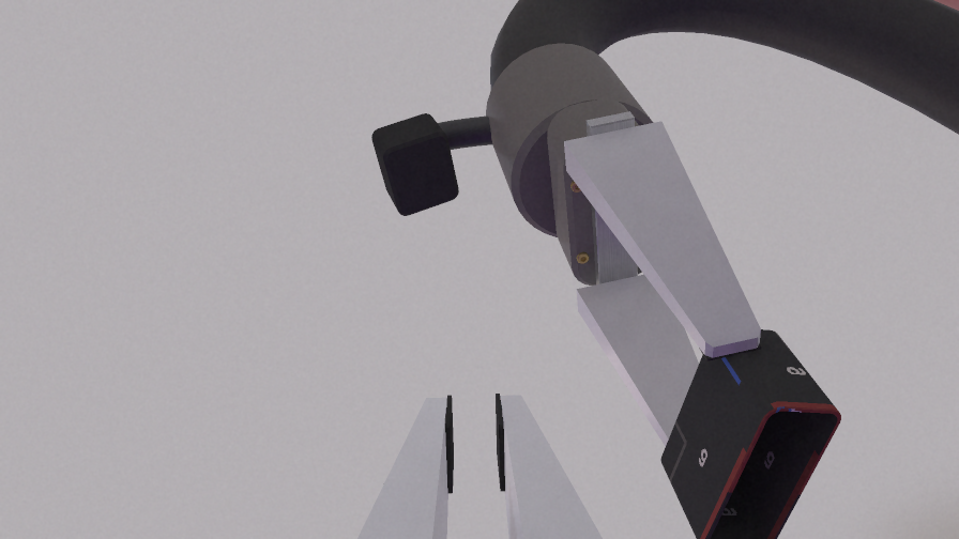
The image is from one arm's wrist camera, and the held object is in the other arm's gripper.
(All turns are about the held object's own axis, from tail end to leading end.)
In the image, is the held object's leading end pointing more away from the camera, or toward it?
Toward
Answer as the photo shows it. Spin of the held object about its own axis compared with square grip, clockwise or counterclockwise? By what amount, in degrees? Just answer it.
Clockwise, 19 degrees
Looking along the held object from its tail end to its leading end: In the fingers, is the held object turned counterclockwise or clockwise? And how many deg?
Counterclockwise, 19 degrees
